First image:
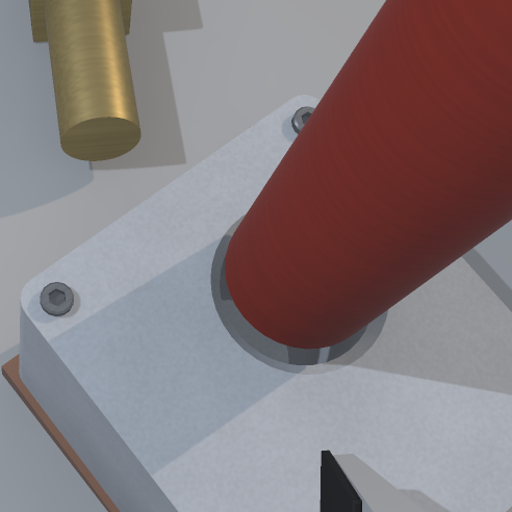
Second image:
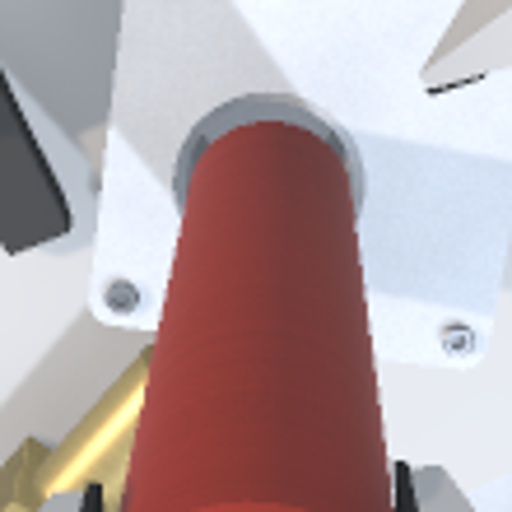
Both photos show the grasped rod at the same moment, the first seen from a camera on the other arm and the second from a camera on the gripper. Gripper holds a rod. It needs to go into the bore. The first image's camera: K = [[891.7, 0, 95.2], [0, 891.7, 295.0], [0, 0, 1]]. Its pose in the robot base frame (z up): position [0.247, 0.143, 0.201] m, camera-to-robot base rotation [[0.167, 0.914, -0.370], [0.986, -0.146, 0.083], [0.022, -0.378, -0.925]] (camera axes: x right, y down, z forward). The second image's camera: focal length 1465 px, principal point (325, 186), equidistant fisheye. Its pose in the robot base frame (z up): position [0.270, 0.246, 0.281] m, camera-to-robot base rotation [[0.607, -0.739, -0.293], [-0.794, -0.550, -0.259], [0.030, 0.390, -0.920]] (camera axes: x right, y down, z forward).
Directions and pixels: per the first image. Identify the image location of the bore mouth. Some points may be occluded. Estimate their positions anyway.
(300, 285)
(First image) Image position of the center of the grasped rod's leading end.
(299, 275)
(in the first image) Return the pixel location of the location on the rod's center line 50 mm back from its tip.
(435, 131)
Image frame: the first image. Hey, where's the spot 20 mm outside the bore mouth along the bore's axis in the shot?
(340, 243)
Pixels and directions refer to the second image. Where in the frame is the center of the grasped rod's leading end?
(270, 198)
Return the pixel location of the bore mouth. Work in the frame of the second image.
(269, 185)
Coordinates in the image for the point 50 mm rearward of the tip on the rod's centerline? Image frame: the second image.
(265, 313)
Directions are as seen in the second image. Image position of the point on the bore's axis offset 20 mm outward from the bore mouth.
(270, 224)
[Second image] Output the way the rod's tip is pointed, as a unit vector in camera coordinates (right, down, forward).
[-0.02, -0.29, 0.96]
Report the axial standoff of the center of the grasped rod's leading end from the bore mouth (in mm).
2.8 mm
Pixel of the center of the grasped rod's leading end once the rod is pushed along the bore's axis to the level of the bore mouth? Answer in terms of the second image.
(269, 193)
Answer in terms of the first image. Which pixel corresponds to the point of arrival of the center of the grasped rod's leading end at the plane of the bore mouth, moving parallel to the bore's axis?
(294, 280)
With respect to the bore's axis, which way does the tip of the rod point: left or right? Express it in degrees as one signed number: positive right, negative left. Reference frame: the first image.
-0.9
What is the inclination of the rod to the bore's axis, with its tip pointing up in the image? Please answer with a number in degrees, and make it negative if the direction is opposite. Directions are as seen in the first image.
-0.9
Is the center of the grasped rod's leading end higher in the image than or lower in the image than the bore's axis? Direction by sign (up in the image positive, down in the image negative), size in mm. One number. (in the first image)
0.8
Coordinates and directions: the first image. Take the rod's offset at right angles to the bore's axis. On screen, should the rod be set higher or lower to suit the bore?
lower
